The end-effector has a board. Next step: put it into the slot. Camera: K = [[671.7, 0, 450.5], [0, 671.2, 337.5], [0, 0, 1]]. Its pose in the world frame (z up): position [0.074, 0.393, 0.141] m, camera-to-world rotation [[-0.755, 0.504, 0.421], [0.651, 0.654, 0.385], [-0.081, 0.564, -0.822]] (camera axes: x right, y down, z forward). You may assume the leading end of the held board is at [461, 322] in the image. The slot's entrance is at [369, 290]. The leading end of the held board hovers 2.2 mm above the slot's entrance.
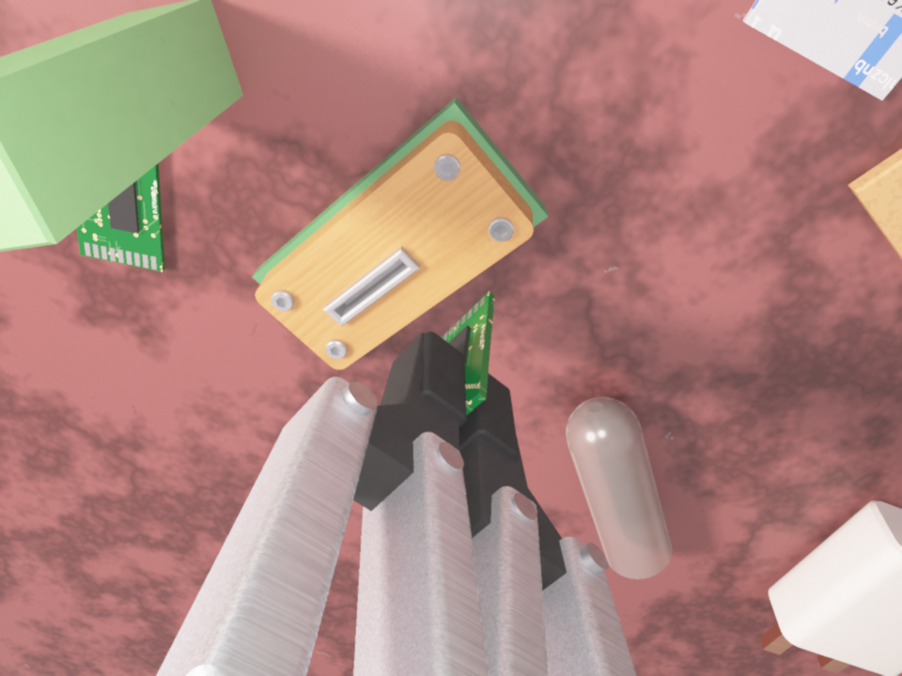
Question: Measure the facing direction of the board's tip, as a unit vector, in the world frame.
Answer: [0.04, 0.07, -1.00]

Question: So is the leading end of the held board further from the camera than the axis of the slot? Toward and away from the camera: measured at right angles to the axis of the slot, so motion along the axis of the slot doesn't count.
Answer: Yes

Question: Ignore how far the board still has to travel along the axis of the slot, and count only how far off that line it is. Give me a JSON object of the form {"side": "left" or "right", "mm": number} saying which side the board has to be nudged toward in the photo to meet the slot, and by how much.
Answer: {"side": "left", "mm": 21}

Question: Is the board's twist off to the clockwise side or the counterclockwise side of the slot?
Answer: counterclockwise

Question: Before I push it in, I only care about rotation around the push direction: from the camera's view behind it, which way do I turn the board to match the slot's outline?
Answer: Clockwise

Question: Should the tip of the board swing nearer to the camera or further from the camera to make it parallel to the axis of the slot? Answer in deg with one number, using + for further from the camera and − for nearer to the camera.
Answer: -4

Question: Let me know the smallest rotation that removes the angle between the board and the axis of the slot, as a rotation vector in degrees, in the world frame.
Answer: [-4, 2, 0]

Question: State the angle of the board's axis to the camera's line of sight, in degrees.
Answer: 29

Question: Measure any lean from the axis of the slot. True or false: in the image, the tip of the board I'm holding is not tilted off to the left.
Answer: True

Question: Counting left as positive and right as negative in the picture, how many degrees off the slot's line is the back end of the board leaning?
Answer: 2°

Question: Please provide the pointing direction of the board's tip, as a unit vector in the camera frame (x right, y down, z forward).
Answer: [0.09, -0.50, 0.86]

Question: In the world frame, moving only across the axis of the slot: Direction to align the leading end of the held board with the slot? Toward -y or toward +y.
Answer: -y

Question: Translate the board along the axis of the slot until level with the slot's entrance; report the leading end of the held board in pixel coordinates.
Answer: [461, 317]

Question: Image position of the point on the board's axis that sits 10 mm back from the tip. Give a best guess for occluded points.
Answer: [457, 345]
